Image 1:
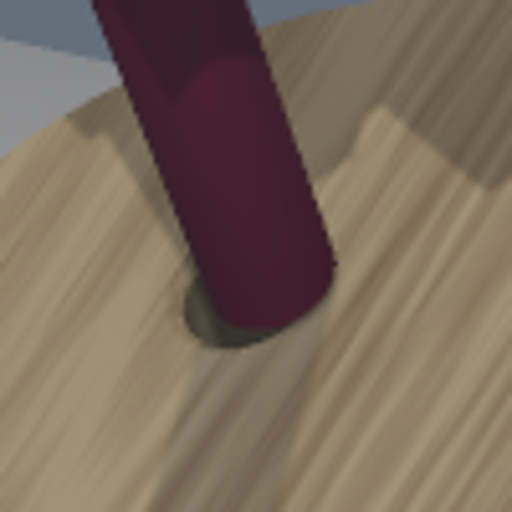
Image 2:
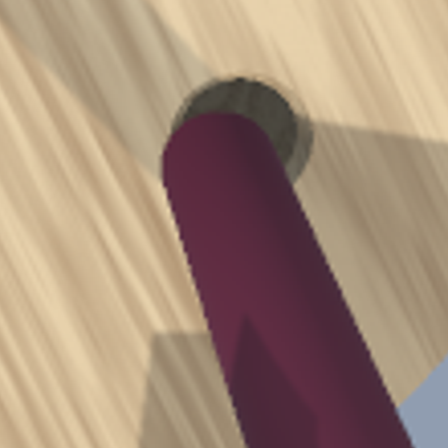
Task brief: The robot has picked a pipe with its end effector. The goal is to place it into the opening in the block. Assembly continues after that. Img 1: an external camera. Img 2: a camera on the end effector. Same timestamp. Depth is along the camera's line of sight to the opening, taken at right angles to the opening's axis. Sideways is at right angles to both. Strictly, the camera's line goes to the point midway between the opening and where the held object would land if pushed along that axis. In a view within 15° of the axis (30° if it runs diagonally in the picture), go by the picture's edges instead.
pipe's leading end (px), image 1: (272, 277)
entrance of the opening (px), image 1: (242, 286)
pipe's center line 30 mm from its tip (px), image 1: (187, 51)
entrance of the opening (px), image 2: (241, 139)
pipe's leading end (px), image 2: (218, 166)
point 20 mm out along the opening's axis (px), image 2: (290, 254)
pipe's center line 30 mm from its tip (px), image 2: (293, 359)
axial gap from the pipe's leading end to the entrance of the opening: 1 mm
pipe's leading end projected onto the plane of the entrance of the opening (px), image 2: (215, 158)
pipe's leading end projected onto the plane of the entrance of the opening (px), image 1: (276, 287)
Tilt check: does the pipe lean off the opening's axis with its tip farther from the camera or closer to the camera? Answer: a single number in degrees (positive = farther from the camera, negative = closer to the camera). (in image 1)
0
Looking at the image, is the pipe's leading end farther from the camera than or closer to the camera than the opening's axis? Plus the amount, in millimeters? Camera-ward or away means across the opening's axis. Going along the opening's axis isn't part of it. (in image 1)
closer, 2 mm
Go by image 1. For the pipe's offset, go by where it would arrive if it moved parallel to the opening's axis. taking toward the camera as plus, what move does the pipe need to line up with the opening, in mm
-2 mm
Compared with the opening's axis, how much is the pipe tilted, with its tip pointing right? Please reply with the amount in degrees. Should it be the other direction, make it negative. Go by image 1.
0
